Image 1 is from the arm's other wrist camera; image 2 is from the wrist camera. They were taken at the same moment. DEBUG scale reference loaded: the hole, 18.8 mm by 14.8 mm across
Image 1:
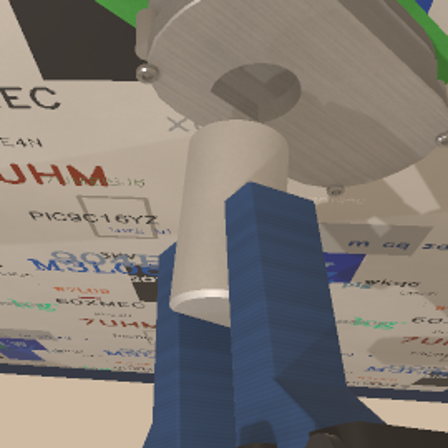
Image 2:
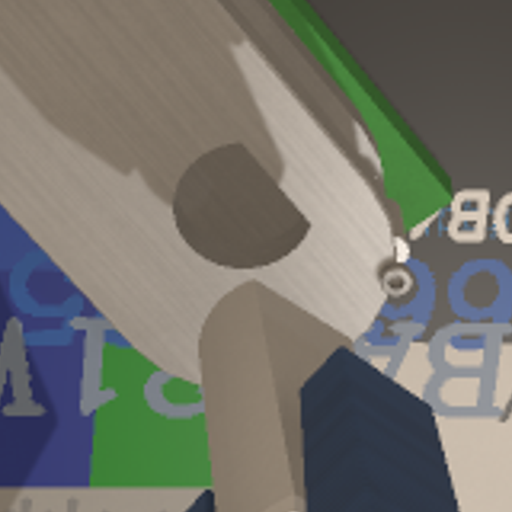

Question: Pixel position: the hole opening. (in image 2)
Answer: [244, 206]

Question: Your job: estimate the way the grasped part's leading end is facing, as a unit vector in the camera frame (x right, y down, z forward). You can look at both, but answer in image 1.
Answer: [0.12, -0.90, 0.42]

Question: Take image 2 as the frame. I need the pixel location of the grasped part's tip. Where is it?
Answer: [274, 336]

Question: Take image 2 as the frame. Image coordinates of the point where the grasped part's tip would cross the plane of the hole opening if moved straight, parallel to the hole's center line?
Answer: [272, 249]

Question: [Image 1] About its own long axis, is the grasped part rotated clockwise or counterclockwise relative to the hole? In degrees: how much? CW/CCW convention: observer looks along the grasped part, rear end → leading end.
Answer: 14° counterclockwise

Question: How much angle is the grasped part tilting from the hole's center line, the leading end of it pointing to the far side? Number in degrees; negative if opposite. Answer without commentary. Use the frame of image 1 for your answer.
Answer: 0

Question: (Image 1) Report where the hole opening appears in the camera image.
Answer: [255, 95]

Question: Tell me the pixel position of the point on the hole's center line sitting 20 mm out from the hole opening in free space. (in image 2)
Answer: [242, 306]

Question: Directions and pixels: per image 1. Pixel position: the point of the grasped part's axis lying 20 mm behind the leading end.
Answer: [230, 242]

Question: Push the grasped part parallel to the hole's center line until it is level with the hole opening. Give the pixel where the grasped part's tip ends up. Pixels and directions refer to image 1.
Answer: [234, 76]

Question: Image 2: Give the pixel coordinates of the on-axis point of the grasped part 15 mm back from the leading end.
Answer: [293, 430]

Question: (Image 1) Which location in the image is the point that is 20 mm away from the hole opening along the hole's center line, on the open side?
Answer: [261, 177]

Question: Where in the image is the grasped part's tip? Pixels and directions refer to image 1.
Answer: [238, 146]

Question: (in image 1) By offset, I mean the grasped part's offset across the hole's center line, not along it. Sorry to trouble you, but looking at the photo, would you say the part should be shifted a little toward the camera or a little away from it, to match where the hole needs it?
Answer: away

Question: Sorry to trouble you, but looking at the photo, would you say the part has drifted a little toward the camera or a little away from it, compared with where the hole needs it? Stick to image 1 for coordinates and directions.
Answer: toward

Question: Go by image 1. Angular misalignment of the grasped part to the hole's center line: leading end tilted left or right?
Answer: right

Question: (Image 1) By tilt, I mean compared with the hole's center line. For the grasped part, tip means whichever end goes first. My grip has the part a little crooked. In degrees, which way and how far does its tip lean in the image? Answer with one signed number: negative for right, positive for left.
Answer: -7°
